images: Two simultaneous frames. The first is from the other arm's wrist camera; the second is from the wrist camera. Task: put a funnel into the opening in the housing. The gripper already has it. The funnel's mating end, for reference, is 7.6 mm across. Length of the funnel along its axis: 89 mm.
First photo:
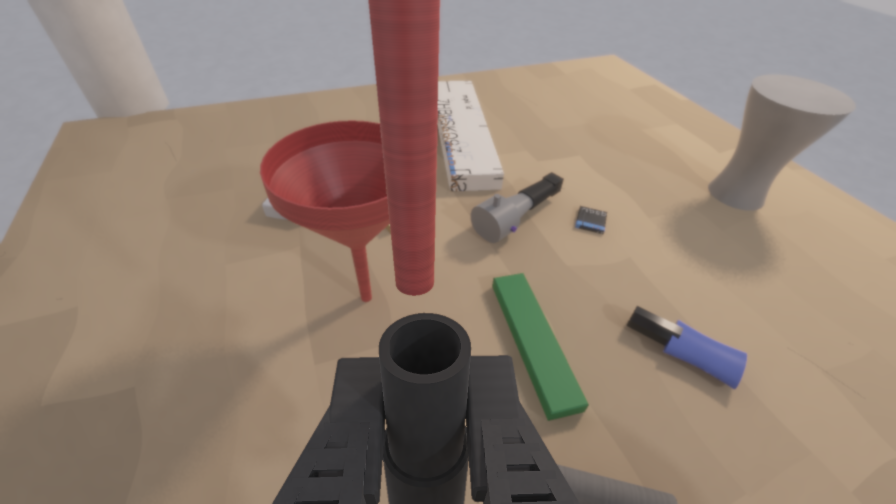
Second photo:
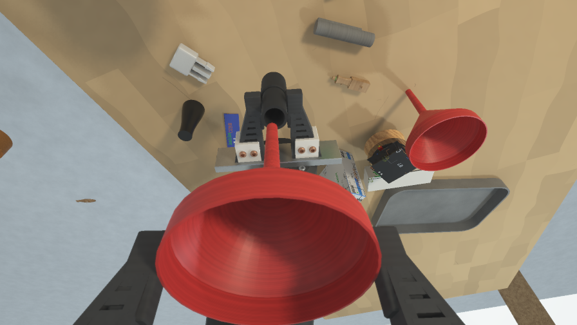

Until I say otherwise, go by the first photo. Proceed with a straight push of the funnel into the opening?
Yes. It's lined up and straight, so push it straight in.

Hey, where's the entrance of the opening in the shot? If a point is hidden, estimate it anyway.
(425, 345)

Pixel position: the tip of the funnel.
(414, 282)

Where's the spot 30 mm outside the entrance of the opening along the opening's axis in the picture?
(423, 190)

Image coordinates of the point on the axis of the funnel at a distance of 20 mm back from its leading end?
(410, 163)

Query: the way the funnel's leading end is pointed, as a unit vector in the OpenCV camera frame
[-0.02, 0.81, 0.58]

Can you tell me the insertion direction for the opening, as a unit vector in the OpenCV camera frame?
[-0.02, 0.81, 0.58]

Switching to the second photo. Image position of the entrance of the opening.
(274, 117)

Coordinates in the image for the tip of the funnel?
(272, 127)

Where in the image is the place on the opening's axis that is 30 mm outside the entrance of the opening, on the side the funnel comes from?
(275, 144)

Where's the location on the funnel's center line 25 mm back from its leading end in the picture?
(271, 152)

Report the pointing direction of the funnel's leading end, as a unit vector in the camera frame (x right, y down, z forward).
[-0.05, -0.58, 0.81]

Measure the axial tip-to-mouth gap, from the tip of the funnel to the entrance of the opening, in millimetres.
13.6

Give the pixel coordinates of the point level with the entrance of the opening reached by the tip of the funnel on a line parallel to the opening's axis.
(271, 117)

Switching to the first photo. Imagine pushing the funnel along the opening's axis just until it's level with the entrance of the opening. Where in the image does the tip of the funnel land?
(416, 342)
